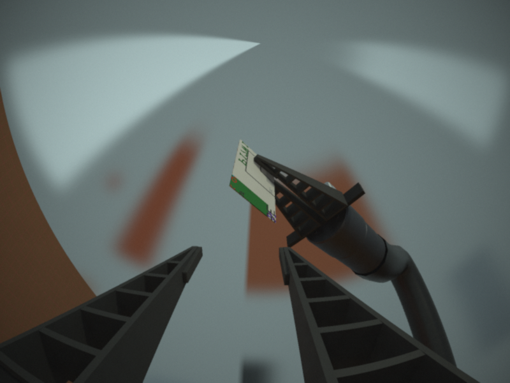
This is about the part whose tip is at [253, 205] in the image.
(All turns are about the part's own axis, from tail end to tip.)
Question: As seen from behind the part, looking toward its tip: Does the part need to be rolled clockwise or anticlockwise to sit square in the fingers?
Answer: clockwise
